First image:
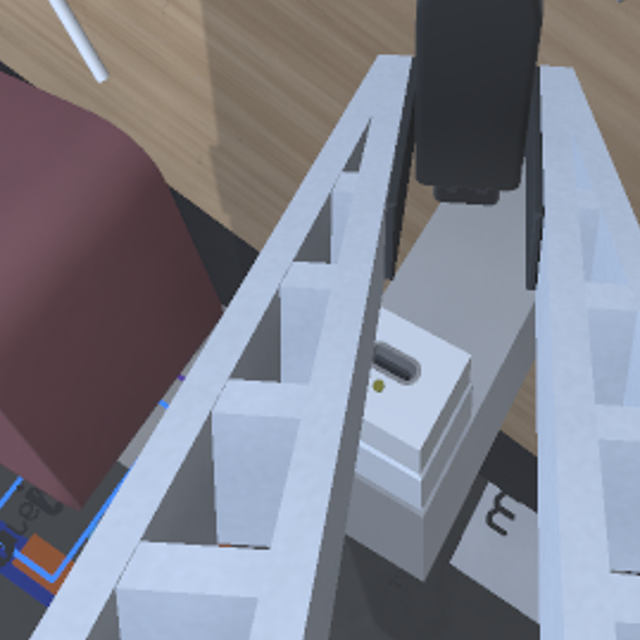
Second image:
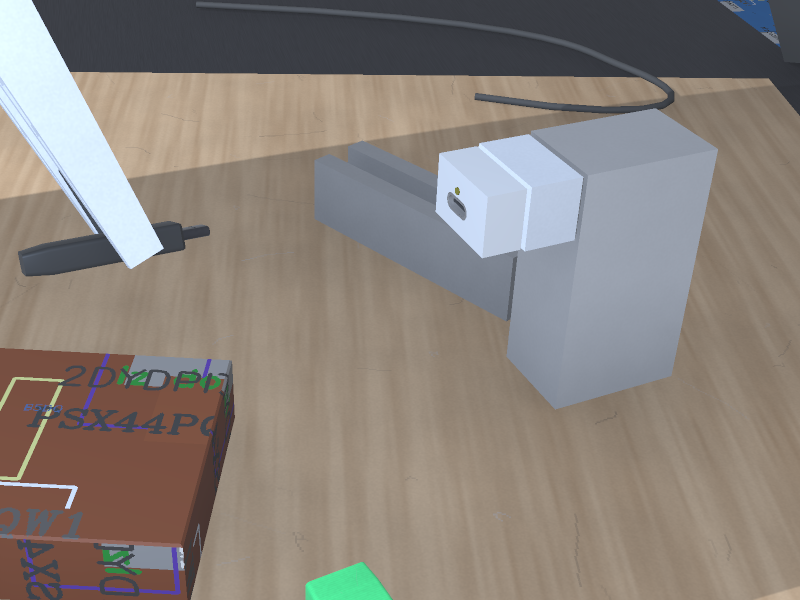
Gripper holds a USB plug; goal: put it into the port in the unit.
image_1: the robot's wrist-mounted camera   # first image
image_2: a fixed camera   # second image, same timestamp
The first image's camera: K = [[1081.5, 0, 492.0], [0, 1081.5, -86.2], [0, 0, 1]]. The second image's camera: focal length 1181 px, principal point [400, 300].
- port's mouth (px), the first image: [392, 362]
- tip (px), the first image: [466, 196]
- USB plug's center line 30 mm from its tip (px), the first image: [477, 47]
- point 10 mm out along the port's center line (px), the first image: [391, 337]
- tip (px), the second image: [205, 229]
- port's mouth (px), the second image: [456, 206]
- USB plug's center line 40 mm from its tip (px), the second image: [40, 260]
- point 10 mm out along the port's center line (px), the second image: [422, 213]
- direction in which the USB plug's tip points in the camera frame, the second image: [0.91, -0.20, 0.37]
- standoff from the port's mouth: 63.5 mm
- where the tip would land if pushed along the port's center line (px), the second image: [434, 185]
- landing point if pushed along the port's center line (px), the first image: [457, 398]
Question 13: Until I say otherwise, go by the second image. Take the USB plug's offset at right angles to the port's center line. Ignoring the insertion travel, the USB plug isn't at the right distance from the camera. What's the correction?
Bring it closer to the camera.
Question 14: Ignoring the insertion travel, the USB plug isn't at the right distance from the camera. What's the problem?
It's too far from the camera.
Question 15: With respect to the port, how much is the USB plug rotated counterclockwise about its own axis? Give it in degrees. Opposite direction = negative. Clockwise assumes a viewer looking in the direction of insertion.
24.7
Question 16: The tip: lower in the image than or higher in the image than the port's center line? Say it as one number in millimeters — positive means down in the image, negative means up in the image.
-6.5
